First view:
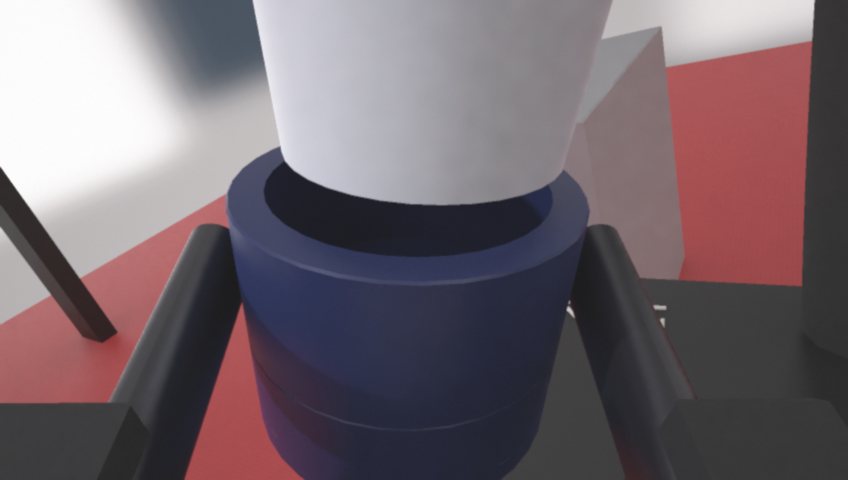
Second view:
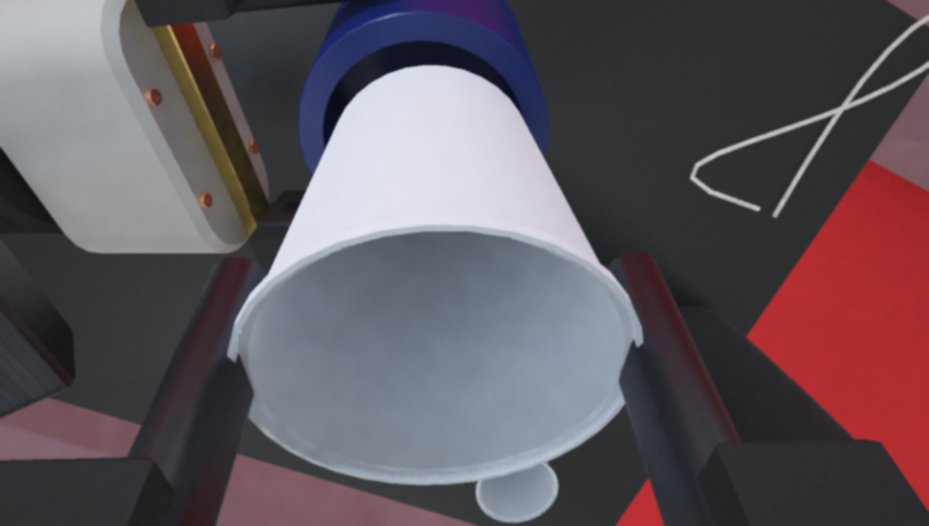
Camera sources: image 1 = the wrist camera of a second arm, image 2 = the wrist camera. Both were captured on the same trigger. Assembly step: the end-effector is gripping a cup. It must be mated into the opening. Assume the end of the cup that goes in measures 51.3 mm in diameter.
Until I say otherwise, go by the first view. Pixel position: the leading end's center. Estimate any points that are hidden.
[423, 145]
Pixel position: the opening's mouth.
[409, 181]
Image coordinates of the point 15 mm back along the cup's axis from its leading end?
[427, 61]
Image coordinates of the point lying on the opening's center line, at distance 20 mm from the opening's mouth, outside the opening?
[413, 73]
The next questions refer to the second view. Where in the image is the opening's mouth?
[424, 142]
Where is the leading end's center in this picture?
[432, 162]
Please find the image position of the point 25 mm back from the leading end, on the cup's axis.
[434, 220]
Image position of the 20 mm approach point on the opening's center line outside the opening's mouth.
[423, 183]
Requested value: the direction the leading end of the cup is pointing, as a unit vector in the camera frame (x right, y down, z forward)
[-0.05, -0.66, 0.75]
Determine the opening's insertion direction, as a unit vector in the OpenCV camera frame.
[-0.04, -0.65, 0.76]
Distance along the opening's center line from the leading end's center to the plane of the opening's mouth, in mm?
7 mm
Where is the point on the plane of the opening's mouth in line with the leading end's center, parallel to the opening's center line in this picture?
[432, 149]
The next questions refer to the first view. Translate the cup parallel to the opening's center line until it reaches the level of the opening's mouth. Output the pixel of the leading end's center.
[422, 178]
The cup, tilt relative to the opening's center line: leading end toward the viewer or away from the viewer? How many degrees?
1 degree toward
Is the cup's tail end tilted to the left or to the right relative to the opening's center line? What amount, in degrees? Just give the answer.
0 degrees
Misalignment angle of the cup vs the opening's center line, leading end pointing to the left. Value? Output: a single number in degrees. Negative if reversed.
0
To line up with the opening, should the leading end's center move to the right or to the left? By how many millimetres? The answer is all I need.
2 mm left
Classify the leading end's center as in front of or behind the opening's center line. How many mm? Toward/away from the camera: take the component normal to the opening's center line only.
2 mm behind
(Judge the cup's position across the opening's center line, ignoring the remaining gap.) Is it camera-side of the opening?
No.
